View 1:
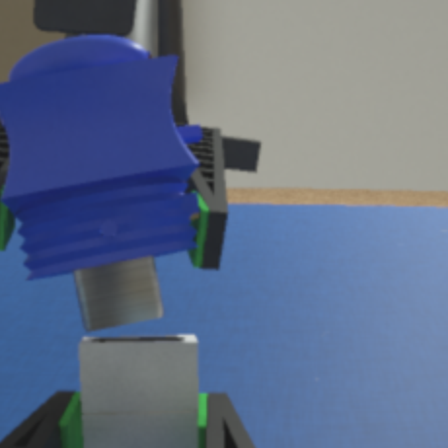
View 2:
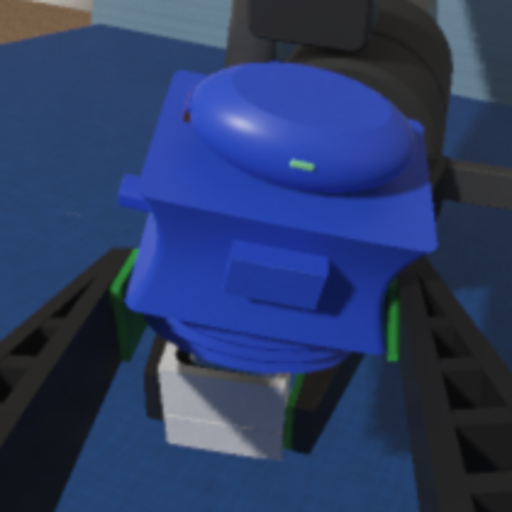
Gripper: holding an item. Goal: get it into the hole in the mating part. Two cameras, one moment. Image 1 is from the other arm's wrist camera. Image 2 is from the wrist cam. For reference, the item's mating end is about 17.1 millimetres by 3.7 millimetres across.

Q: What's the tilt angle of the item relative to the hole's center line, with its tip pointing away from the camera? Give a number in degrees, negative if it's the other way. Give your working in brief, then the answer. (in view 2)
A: If it were straight, the item would be seen about 41° from end-on
It's seen about 36° from end-on
Its back end leans 41 - 36 = 5° towards the camera, so its tip points away from the camera
=> 5
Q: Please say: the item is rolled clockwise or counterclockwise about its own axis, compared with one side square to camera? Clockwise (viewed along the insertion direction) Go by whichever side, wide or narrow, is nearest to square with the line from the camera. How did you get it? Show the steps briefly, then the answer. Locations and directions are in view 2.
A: Across its tip, its midline runs from [192, 356] to [280, 372]
Square to the camera, that would run from [193, 352] to [280, 376]
So it's rolled about 7° counterclockwise
=> counterclockwise
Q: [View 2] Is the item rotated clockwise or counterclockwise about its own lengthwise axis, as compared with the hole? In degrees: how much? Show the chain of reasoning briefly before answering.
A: Across its tip, its midline runs from [192, 356] to [280, 372]
Matched to the hole, that would run from [193, 352] to [280, 375]
So it's rolled about 5° counterclockwise
=> counterclockwise, 5°
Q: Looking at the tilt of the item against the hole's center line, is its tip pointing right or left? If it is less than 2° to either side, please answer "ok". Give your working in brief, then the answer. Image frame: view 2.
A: Tip at [236, 364]
50 mm back along its center line: [295, 153]
If it were straight, that would be at [237, 126]
The difference has a component of 57.3 px right
At about 7.27 px/mm, that's 57.3 / 7.27 = 7.9 mm
Its back end leans asin(7.9 / 50) = 9° that way, so its tip points left
=> left
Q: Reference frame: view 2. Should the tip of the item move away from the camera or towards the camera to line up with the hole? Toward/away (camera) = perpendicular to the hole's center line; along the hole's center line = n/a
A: away
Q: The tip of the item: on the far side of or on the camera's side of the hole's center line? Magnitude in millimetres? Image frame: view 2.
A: camera's side, 3.5 mm
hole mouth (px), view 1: [138, 339]
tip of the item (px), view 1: [125, 324]
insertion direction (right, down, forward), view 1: [0.02, 1.00, 0.03]
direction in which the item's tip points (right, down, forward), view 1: [0.20, 0.98, -0.02]
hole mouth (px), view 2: [225, 359]
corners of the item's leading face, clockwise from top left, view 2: [194, 348], [281, 364], [280, 379], [191, 363]
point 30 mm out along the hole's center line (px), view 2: [223, 235]
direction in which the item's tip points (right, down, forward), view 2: [-0.26, 0.80, 0.53]
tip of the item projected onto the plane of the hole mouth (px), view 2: [236, 374]
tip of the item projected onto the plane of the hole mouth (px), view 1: [125, 337]
